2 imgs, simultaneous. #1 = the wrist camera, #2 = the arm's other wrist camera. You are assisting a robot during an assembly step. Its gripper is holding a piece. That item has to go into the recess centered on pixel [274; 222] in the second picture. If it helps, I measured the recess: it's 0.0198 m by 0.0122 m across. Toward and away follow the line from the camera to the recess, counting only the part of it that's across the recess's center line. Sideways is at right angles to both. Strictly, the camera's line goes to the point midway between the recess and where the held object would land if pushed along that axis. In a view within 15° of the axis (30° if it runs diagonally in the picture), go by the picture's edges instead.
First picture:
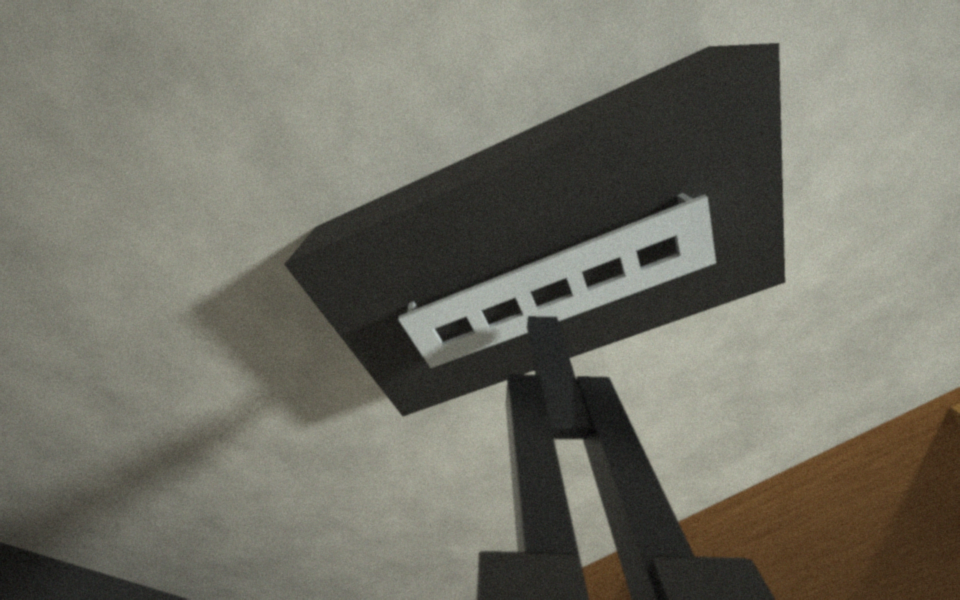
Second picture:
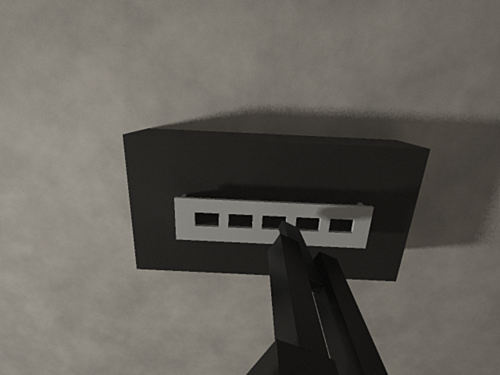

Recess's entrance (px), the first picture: [551, 294]
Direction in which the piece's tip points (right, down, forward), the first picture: [0.00, -0.52, 0.85]
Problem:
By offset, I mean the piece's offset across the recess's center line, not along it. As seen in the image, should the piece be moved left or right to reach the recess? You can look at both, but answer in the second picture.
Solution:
Left
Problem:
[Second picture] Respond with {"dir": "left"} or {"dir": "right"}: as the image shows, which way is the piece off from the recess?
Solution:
{"dir": "right"}
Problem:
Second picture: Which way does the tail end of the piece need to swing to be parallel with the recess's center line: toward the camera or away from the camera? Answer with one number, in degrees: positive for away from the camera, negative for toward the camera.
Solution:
-1
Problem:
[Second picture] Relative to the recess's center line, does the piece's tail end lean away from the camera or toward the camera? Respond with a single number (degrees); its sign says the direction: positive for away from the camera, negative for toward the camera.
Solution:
1
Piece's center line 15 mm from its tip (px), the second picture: [291, 237]
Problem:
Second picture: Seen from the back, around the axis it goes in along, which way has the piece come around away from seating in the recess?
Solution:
Clockwise
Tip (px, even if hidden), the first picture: [541, 321]
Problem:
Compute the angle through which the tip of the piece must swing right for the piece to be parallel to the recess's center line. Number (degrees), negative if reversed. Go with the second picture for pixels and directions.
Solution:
3
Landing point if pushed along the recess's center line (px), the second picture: [286, 219]
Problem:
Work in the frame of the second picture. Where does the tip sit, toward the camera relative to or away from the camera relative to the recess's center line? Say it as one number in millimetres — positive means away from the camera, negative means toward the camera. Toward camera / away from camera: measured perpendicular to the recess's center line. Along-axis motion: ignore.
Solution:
-0.9
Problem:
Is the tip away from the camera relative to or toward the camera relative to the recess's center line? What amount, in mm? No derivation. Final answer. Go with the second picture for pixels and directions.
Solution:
Toward, 0.9 mm
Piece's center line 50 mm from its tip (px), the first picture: [560, 399]
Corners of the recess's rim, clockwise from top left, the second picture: [262, 215], [286, 216], [285, 230], [261, 229]
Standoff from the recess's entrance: 13.9 mm
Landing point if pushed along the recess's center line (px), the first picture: [536, 306]
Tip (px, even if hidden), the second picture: [288, 227]
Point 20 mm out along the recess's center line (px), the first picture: [560, 316]
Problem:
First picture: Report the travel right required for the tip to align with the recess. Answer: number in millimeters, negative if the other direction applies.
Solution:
9.3
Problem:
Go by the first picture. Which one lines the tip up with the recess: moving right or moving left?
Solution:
Right
